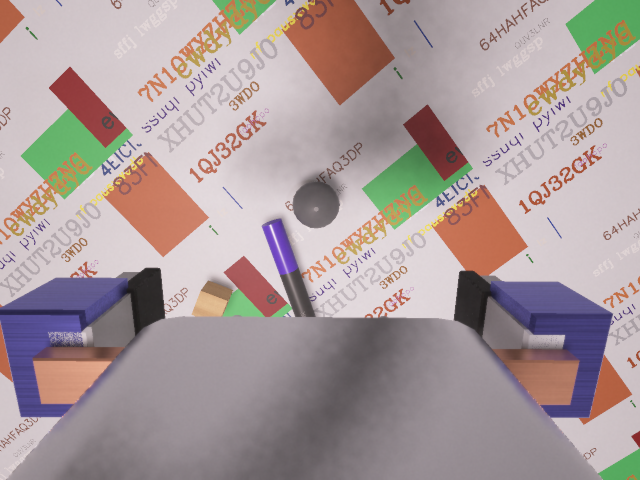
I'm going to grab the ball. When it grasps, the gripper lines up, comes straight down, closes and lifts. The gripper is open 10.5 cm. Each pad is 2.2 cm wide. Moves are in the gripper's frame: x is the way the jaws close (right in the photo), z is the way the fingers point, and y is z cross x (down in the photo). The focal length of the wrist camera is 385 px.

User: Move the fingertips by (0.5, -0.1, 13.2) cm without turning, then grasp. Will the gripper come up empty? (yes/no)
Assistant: yes

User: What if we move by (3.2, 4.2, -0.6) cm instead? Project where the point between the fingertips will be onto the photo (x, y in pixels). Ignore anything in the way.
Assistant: (395, 410)

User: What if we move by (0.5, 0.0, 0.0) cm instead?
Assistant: (324, 301)

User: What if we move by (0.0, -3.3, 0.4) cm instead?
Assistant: (311, 209)

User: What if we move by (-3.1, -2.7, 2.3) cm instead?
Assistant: (234, 213)
